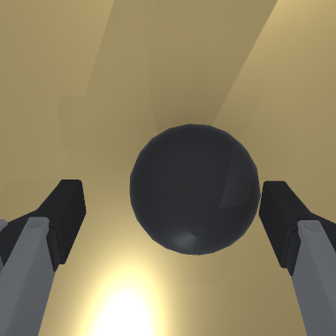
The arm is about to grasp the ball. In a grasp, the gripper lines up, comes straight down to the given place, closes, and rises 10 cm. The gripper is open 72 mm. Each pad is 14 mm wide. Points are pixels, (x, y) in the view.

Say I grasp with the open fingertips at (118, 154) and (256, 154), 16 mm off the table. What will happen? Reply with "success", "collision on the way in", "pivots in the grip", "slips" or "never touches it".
success
